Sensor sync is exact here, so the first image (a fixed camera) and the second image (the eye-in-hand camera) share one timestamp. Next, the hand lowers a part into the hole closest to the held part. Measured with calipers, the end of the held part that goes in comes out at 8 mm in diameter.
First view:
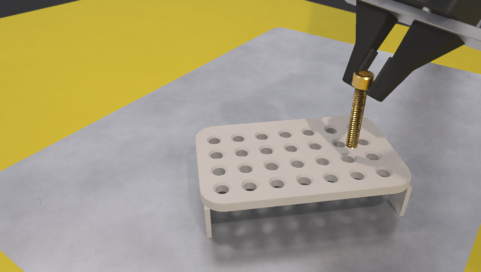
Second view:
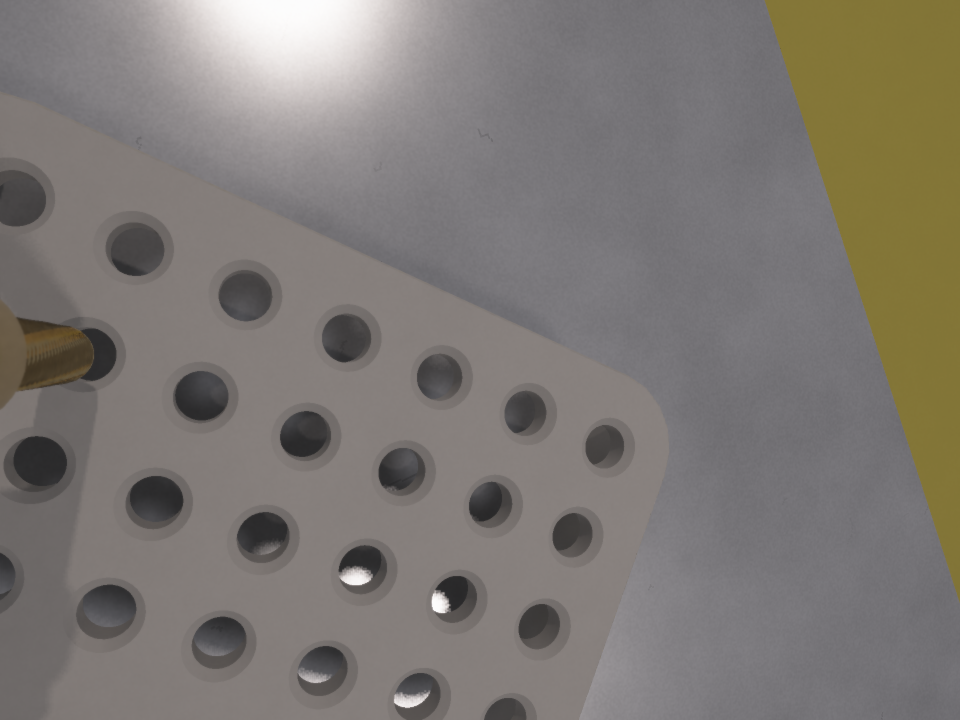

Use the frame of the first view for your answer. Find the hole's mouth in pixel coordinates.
[348, 157]

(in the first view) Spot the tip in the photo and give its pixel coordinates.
[351, 145]

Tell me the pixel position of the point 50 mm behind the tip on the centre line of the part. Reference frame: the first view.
[363, 78]

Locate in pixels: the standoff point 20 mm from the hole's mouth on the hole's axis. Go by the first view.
[352, 133]

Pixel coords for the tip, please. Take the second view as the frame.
[63, 354]

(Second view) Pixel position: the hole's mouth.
[84, 354]

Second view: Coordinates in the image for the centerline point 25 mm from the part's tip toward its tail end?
[10, 354]

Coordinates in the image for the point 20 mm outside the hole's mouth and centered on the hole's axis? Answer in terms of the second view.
[53, 354]

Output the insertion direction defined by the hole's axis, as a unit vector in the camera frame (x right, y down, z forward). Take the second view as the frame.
[-0.32, 0.00, 0.95]

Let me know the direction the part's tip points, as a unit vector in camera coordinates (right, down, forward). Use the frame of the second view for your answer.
[-0.32, 0.00, 0.95]

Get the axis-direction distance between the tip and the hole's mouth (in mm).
9.8 mm

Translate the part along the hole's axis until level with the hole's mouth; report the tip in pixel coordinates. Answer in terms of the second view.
[77, 354]

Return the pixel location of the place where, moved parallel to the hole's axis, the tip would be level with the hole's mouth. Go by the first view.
[349, 157]

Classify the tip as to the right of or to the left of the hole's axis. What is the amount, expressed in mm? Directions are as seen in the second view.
Left, 0.9 mm

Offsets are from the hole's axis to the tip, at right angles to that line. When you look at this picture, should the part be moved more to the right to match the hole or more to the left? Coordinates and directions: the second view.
right

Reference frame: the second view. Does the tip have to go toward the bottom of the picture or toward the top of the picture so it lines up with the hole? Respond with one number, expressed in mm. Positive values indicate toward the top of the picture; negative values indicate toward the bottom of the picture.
0.0

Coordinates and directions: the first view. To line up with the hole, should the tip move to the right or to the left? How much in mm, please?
Left, 0.6 mm

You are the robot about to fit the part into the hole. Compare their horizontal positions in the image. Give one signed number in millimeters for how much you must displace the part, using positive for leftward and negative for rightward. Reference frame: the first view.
+0.6 mm
